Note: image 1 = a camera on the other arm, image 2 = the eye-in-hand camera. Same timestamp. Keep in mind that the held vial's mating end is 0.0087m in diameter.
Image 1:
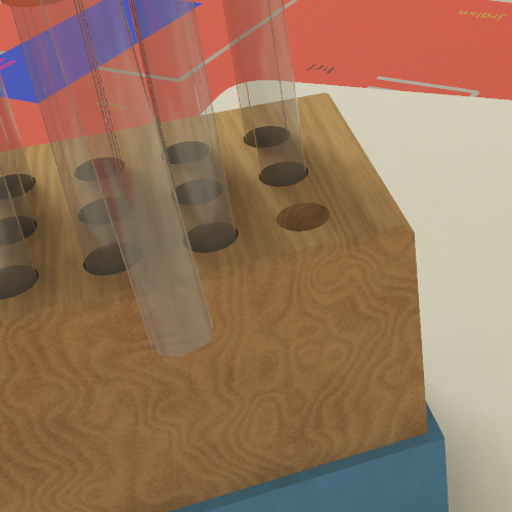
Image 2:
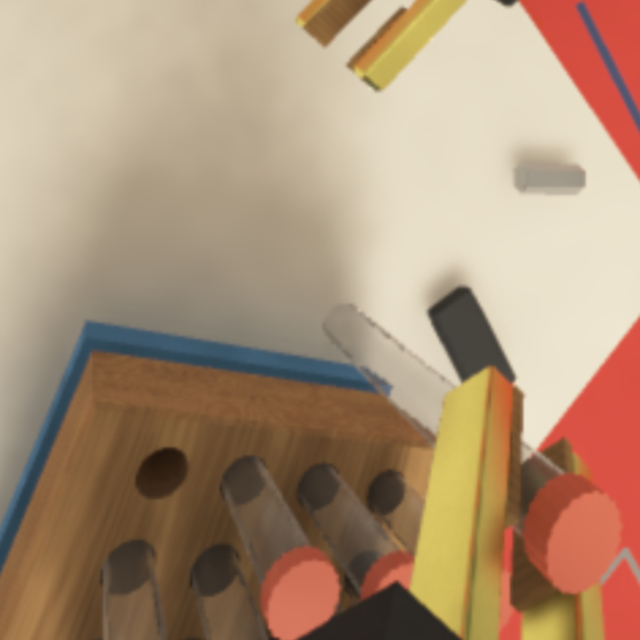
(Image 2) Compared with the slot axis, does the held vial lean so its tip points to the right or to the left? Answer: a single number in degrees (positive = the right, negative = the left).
-1
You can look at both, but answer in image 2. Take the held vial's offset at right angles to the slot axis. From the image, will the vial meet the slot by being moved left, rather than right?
Yes
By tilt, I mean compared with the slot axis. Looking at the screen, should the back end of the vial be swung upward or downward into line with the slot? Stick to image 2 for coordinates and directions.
upward
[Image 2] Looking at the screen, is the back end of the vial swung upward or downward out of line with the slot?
downward
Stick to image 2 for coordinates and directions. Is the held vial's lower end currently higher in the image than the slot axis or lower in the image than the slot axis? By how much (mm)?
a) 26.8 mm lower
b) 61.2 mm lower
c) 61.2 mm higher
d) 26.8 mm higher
d
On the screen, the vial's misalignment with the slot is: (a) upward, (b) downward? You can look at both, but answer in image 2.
(a) upward
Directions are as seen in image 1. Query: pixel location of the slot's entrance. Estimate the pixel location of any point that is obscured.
(303, 216)
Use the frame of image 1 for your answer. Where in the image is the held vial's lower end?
(183, 339)
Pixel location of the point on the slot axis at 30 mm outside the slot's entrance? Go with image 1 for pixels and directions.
(282, 64)
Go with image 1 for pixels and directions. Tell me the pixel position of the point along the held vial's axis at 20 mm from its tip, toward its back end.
(146, 217)
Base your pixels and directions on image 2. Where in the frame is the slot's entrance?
(162, 473)
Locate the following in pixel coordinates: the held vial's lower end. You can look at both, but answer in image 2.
(341, 321)
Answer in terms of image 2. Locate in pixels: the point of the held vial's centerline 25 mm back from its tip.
(379, 356)
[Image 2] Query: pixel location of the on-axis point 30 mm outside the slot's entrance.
(176, 534)
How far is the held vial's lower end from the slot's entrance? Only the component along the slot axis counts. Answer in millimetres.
6.4 mm
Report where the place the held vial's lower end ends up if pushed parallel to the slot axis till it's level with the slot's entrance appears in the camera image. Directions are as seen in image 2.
(333, 317)
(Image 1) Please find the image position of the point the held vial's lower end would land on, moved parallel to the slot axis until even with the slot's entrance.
(191, 373)
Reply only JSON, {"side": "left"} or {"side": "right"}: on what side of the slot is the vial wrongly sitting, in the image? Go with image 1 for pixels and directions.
{"side": "left"}
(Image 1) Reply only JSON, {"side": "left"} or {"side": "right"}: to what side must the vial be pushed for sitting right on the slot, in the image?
{"side": "right"}
